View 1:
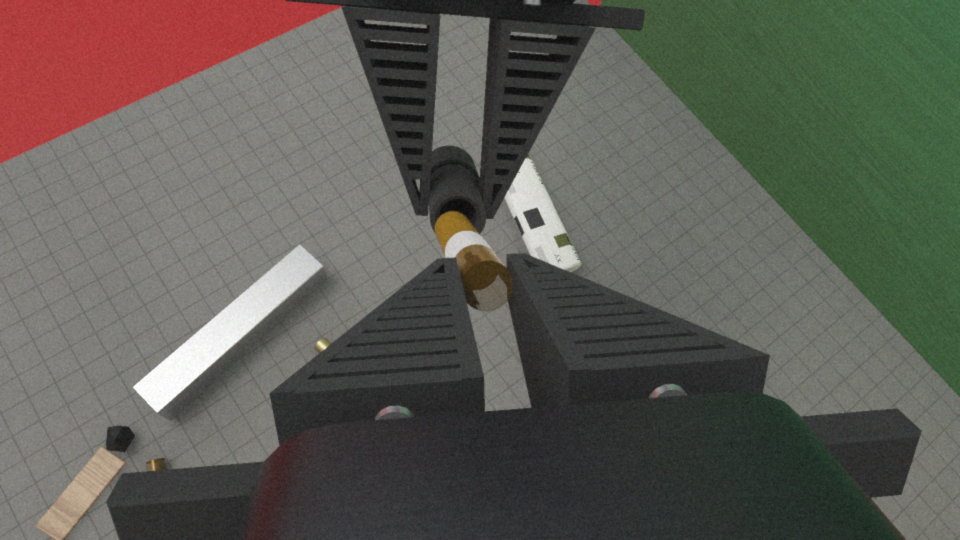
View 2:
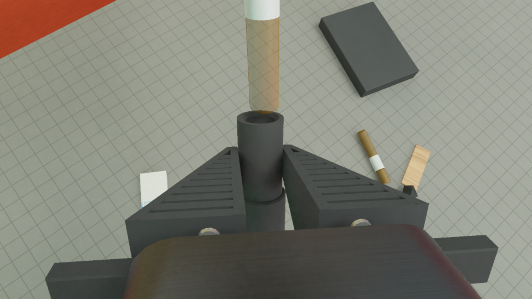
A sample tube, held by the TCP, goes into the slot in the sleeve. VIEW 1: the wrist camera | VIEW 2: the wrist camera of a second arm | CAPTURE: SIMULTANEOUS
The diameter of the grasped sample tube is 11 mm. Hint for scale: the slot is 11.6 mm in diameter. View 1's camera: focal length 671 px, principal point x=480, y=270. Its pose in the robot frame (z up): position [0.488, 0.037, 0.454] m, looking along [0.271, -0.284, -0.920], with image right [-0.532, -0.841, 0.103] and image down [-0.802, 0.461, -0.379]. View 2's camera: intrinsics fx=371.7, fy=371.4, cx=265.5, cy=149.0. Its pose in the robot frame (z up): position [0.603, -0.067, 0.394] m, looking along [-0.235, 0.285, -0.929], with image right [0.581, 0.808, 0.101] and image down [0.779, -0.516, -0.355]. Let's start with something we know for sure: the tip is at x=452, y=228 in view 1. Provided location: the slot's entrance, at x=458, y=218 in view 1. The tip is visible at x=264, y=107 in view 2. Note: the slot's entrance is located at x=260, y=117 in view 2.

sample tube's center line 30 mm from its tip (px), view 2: x=262, y=25
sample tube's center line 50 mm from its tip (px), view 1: x=475, y=267
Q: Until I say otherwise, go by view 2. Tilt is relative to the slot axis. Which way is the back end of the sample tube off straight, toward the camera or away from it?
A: Toward the camera, by 10.2°.
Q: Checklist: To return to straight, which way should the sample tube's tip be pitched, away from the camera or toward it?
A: The tip should be pitched 10.2° toward the camera.
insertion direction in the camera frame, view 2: [0.00, 0.92, 0.40]
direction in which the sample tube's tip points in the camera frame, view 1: [-0.15, -0.24, 0.96]
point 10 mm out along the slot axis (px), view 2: x=260, y=90
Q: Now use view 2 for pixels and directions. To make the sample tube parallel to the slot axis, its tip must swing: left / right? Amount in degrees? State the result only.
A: left, 1.3°
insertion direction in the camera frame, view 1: [-0.10, -0.40, 0.91]
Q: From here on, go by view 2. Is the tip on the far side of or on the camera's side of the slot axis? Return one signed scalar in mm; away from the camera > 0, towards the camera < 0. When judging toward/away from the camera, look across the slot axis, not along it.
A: 3
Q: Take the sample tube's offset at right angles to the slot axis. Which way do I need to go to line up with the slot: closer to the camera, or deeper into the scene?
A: Closer to the camera.
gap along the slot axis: 3 mm
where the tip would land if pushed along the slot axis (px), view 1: x=451, y=225
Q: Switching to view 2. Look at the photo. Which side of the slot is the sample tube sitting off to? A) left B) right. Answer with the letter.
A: B
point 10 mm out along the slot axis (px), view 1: x=460, y=229
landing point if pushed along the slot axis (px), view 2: x=264, y=115
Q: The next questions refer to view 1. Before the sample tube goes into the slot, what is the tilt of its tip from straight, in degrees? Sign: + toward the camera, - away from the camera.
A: -9.2°
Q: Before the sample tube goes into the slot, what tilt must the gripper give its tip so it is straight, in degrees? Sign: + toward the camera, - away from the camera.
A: +9.2°
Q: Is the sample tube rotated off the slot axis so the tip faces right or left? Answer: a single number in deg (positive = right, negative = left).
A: -4.6
